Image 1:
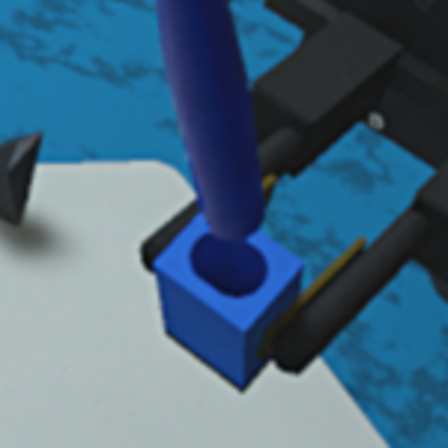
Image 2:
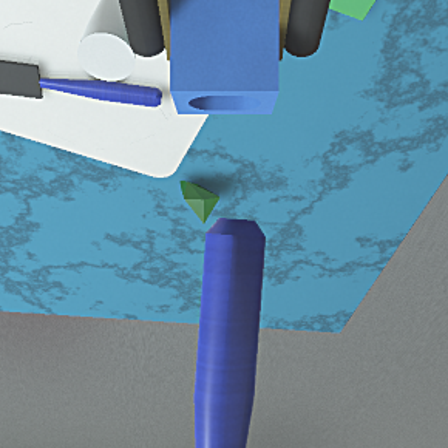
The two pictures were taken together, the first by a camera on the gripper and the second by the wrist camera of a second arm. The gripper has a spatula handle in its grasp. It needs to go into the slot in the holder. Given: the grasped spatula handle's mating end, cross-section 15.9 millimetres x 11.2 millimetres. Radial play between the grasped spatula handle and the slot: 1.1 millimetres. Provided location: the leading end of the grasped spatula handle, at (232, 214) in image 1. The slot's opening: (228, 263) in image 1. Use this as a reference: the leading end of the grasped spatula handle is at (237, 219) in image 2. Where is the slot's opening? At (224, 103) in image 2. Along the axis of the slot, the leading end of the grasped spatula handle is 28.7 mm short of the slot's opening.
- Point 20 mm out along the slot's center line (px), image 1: (228, 218)
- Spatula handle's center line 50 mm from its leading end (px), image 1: (200, 45)
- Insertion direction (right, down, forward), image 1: [0.05, 0.37, 0.93]
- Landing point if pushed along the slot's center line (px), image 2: (237, 106)
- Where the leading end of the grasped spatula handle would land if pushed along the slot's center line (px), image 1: (233, 279)
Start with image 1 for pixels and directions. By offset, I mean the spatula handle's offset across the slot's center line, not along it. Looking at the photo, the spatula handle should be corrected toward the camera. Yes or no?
No
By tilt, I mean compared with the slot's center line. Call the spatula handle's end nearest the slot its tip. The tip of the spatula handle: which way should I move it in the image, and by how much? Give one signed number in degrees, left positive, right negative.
5°
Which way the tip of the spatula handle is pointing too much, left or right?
It points too much to the right.
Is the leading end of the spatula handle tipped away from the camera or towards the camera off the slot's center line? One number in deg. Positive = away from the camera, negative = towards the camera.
0
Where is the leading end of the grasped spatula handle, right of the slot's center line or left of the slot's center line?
Right
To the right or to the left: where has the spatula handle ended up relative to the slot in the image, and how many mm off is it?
To the right, 1 mm
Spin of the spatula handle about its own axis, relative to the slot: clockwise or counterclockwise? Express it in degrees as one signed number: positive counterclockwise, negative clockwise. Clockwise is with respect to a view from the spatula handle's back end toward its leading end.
-31
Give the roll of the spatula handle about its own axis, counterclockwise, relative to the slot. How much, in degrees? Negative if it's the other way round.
-31
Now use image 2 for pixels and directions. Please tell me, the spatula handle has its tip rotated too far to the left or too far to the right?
Too far to the right.
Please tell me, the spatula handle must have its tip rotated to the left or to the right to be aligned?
To the left.
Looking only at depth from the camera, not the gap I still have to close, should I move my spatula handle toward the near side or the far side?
Toward the near side.
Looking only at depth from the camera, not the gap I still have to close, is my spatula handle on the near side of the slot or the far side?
It's on the far side.
